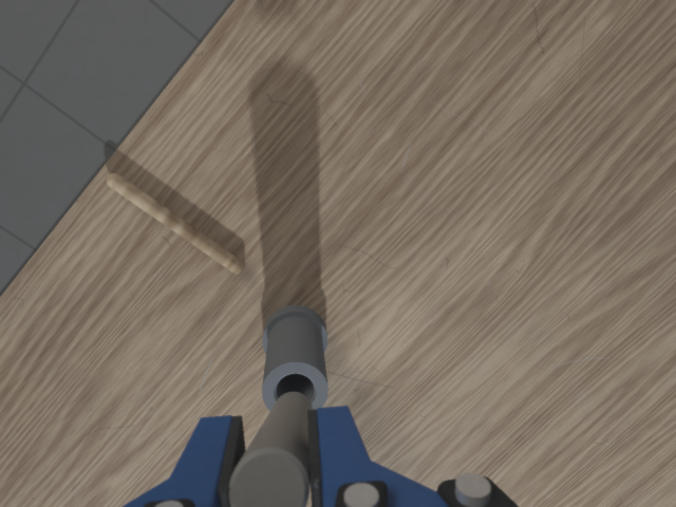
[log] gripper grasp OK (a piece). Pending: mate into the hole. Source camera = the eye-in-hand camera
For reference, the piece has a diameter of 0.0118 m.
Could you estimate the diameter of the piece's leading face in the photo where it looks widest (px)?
36 px

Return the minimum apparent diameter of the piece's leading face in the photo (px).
34 px

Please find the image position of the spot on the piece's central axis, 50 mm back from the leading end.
(281, 450)

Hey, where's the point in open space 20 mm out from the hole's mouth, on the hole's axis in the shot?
(295, 431)

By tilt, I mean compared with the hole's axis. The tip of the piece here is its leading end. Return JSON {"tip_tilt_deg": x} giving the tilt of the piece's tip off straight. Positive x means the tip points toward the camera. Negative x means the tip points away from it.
{"tip_tilt_deg": -26}

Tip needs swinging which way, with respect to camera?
Toward the camera.

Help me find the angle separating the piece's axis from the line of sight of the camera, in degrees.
9°

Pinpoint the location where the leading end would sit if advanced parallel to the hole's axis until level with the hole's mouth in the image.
(293, 393)

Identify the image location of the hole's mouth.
(295, 391)

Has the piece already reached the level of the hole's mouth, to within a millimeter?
no

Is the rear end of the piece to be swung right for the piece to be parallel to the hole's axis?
yes

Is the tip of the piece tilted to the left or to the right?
The tip is tilted to the right.

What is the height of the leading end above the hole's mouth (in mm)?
9.9 mm

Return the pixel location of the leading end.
(293, 411)

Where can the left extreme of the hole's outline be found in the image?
(276, 392)

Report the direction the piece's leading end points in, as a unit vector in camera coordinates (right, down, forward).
[-0.04, 0.17, 0.98]

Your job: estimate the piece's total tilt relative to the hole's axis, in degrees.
26°

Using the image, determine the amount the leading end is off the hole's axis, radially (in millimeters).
0.8 mm
